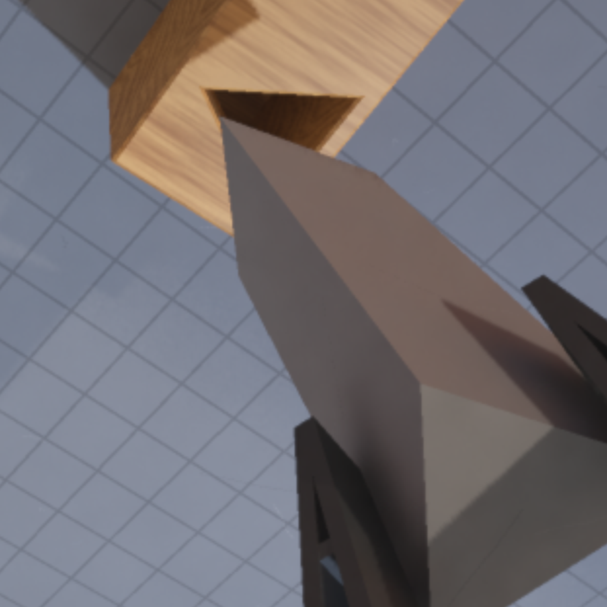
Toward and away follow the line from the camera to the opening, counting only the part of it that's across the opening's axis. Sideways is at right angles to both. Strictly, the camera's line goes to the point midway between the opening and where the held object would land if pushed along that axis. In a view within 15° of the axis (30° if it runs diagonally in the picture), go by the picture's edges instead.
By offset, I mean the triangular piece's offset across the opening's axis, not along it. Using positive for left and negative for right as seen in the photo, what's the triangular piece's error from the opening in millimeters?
+4.8 mm
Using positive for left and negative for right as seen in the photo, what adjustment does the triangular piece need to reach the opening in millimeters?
-4.8 mm
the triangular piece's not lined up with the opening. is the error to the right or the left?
to the left
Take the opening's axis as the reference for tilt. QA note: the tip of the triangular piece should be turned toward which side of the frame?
Right
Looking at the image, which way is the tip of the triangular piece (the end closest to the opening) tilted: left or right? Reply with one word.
left
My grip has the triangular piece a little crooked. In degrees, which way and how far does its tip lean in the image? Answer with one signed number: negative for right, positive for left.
6°
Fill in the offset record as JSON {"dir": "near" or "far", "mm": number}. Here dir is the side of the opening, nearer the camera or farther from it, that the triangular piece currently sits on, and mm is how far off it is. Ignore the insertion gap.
{"dir": "near", "mm": 5.1}
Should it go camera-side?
No.
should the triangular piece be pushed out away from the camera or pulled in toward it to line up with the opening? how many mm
pushed out away from the camera, 5.1 mm
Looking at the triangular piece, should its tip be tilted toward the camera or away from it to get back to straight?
toward
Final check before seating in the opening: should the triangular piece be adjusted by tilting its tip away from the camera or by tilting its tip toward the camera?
It should be adjusted by tilting its tip 3° toward the camera.
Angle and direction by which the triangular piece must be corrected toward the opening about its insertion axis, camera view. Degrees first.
17° counterclockwise
